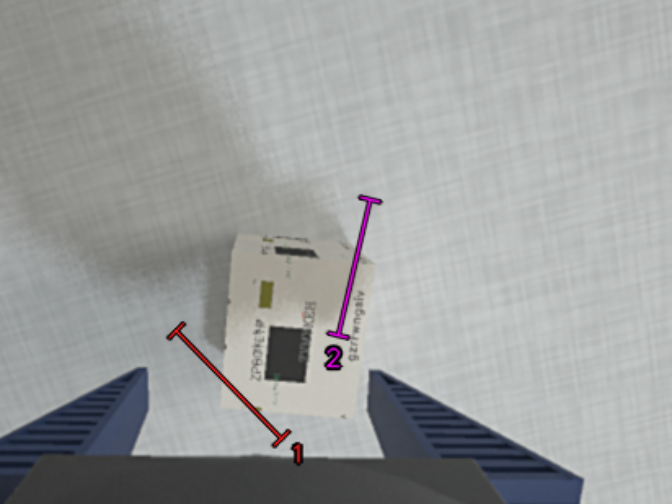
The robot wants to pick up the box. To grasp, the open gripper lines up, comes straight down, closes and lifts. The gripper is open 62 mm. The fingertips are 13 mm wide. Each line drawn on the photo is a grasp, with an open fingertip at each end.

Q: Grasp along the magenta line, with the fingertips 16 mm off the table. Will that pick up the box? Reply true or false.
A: false
